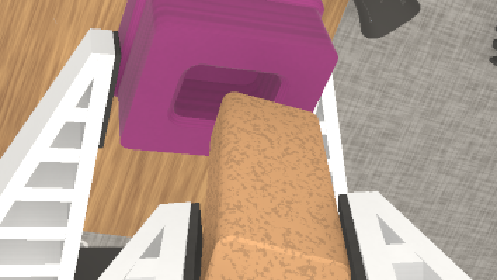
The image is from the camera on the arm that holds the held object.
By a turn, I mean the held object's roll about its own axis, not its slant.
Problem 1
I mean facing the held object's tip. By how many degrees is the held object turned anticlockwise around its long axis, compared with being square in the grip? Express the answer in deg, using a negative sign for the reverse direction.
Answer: 20
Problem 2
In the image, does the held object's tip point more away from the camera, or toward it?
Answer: Away
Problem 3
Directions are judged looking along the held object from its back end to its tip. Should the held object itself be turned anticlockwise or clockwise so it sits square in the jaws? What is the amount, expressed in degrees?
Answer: 20° anticlockwise
